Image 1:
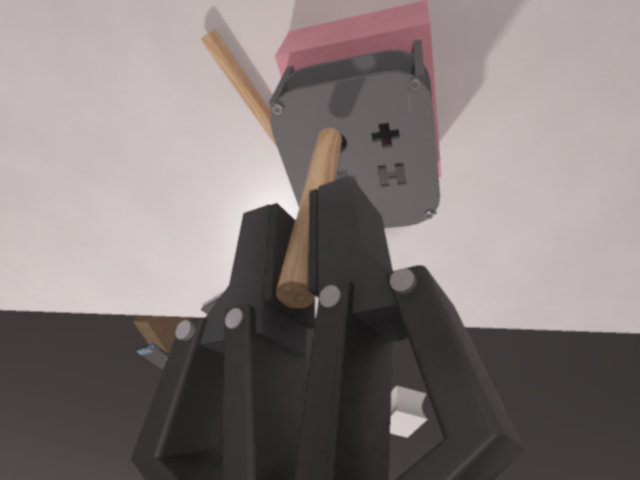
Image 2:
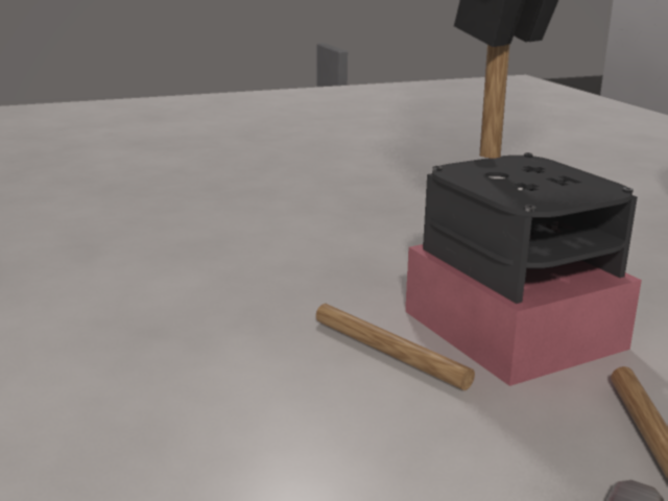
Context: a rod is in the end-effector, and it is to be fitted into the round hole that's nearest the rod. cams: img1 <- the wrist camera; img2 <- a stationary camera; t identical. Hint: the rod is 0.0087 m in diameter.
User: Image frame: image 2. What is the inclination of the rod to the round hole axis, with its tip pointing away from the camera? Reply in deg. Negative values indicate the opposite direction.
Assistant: -4
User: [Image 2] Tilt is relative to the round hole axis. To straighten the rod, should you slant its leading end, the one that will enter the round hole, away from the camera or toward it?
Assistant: away
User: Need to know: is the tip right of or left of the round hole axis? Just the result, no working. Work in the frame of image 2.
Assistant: left
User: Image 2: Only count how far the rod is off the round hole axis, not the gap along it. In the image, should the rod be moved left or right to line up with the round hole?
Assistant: Right
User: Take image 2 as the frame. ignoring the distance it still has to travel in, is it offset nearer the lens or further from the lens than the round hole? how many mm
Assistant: further from the lens, 4.4 mm
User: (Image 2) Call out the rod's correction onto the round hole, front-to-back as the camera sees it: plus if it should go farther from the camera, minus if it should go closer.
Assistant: -4.4 mm
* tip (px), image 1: [329, 139]
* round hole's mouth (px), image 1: [334, 143]
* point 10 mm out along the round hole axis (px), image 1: [331, 157]
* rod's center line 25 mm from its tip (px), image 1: [321, 175]
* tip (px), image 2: [489, 155]
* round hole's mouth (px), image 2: [497, 175]
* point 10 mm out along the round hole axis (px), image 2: [499, 151]
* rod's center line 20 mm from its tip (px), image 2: [493, 106]
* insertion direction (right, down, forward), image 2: [-0.01, 0.93, 0.37]
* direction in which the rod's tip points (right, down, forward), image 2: [-0.02, 0.95, 0.30]
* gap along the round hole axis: 6.6 mm
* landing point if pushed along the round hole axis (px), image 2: [488, 171]
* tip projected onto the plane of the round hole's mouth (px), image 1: [331, 129]
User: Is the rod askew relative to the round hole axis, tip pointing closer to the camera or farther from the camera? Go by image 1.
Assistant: farther
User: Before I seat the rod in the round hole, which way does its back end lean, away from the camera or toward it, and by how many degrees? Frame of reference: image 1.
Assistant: Toward the camera, by 4 degrees.
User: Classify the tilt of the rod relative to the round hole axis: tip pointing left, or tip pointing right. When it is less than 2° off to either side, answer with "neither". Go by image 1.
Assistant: neither
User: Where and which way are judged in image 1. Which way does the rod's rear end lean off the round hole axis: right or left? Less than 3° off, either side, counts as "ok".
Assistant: ok
